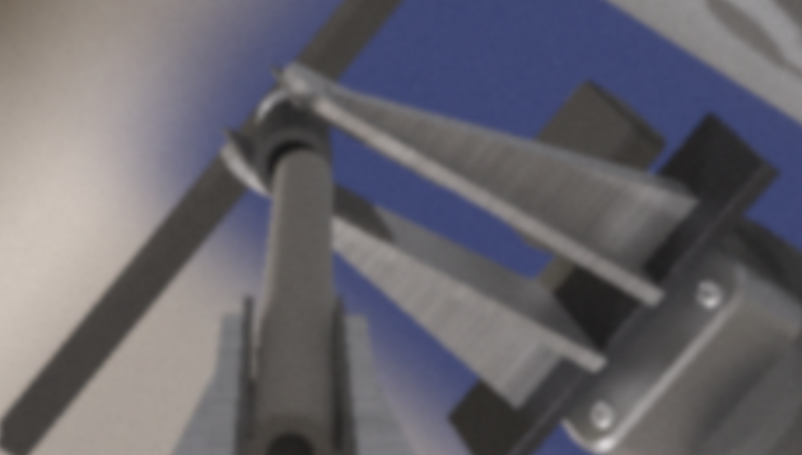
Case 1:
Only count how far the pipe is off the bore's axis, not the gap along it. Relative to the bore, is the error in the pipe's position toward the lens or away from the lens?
Toward the lens
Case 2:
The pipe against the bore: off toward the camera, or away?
toward the camera
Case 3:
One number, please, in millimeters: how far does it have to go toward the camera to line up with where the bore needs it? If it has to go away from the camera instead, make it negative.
-2 mm
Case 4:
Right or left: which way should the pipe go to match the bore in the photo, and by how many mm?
Left, 2 mm
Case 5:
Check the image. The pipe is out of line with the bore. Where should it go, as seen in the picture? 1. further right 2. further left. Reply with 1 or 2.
2
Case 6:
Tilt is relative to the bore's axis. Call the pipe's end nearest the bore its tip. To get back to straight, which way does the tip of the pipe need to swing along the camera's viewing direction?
Toward the camera
